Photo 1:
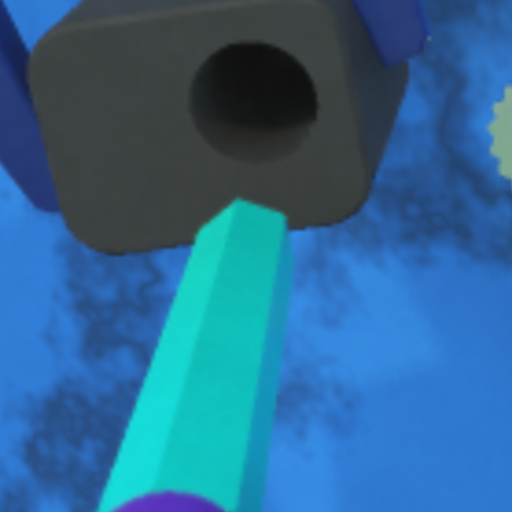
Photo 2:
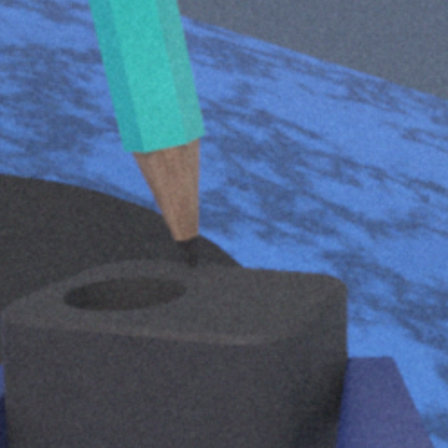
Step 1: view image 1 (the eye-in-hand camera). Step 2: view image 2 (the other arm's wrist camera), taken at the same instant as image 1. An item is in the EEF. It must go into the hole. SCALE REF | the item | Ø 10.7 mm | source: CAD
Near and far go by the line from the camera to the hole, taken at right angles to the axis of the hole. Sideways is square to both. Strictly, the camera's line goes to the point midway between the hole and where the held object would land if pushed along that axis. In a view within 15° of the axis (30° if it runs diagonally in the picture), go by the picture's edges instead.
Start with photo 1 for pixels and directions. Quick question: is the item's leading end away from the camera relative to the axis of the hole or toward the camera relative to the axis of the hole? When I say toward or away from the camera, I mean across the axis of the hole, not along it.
Away
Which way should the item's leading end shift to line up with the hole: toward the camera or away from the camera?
Toward
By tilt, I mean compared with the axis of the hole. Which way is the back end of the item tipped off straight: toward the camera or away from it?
The back end is tipped toward the camera.
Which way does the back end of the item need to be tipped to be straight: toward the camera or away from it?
The back end needs to be tipped away from the camera.
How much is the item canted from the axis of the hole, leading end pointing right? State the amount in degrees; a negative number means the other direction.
-2
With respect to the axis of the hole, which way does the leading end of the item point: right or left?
Left
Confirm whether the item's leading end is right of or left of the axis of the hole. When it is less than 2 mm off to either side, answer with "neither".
Right
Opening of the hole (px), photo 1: (253, 103)
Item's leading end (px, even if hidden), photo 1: (255, 213)
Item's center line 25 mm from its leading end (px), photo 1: (243, 262)
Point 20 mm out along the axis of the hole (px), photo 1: (220, 156)
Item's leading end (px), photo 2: (193, 266)
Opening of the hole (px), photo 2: (125, 293)
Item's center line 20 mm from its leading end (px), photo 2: (161, 124)
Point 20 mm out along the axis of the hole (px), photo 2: (118, 132)
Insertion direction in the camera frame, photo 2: [0.00, 0.99, 0.15]
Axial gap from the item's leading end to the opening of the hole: 0 mm
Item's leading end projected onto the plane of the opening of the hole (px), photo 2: (193, 268)
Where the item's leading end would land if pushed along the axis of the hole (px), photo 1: (255, 212)
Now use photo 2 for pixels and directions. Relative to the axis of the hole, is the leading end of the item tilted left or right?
Right
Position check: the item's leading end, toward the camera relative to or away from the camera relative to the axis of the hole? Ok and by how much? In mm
10 mm away
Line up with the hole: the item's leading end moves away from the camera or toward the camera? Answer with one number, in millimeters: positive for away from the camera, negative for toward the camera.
-10
